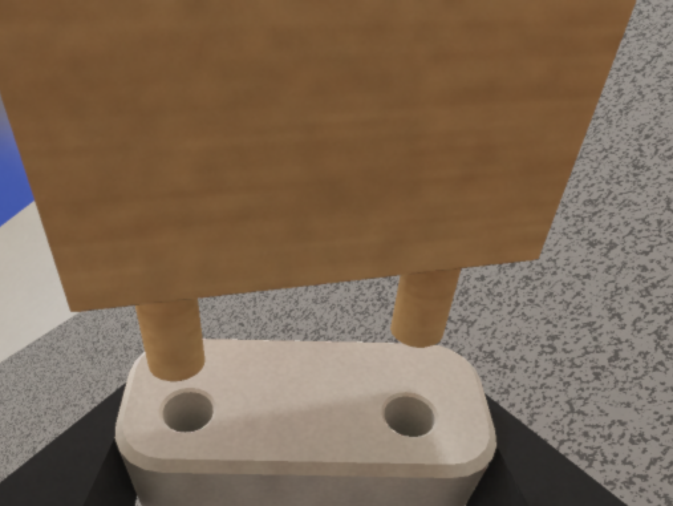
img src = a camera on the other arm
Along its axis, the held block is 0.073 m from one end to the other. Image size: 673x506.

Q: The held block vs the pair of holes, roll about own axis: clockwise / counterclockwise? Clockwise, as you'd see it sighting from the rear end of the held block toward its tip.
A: counterclockwise
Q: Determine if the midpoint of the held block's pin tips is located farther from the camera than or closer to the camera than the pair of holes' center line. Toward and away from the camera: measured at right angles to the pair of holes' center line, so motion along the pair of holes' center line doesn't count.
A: farther
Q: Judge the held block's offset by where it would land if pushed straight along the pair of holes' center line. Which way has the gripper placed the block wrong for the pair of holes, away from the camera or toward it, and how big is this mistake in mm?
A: Away from the camera, 2 mm.
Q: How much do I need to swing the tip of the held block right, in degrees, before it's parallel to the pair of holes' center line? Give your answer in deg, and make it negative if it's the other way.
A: -1
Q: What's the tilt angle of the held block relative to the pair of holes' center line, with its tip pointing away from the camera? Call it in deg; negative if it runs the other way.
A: -6
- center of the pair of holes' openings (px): (298, 412)
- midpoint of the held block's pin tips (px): (301, 349)
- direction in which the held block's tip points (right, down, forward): [-0.01, 0.72, 0.70]
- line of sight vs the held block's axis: 50 degrees
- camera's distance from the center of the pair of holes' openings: 7.8 cm
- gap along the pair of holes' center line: 11 mm
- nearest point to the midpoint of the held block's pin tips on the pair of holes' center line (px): (301, 360)
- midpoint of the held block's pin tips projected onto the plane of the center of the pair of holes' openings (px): (298, 401)
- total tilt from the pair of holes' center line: 6 degrees
